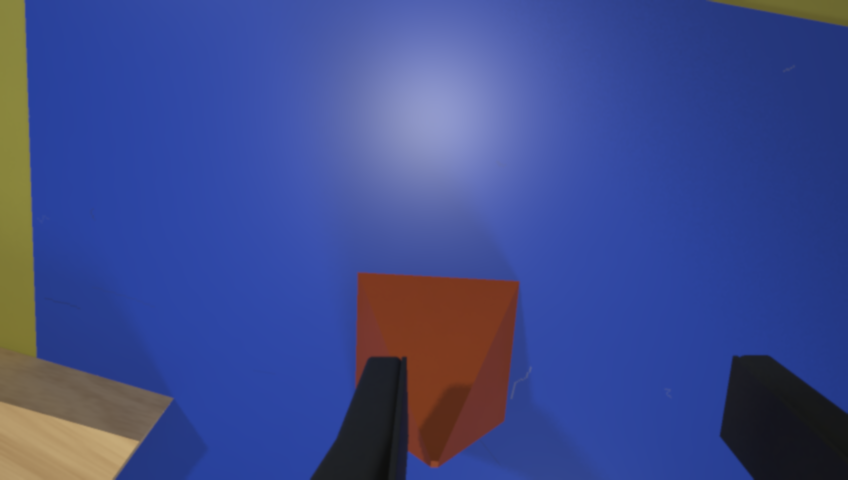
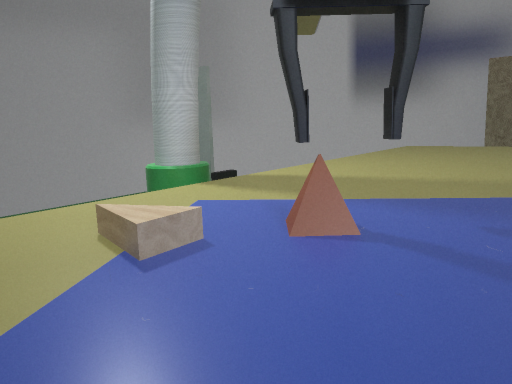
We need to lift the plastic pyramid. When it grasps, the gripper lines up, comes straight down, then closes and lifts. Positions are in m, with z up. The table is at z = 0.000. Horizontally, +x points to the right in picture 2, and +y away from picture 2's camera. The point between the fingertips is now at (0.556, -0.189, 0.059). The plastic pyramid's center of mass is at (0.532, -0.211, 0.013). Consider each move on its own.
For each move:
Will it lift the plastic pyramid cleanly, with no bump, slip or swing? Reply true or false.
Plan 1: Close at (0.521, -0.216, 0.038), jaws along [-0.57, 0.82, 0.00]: false
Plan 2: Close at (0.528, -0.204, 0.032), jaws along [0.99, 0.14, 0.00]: true
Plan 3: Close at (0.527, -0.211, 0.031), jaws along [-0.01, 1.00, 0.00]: true
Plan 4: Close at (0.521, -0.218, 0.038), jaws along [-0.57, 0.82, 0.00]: false
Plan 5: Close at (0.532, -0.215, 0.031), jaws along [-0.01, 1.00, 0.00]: true
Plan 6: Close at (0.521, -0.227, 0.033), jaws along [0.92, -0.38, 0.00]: false
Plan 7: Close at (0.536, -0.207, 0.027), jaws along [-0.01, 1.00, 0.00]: true
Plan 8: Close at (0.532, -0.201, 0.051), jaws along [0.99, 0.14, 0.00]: false
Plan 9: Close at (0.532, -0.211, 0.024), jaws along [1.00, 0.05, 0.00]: true
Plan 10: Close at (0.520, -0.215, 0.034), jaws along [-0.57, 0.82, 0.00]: false
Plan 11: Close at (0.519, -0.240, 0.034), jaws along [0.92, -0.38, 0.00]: false
